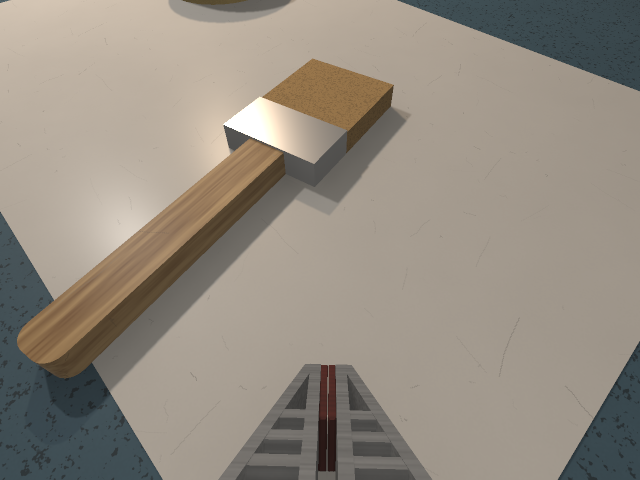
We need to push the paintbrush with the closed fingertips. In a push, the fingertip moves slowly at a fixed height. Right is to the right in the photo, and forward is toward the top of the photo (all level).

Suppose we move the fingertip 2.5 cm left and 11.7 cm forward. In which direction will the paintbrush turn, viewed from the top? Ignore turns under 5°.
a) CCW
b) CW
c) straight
c

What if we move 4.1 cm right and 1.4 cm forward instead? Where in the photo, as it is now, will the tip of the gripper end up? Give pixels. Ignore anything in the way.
(462, 337)

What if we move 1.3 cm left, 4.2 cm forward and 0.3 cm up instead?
(288, 258)
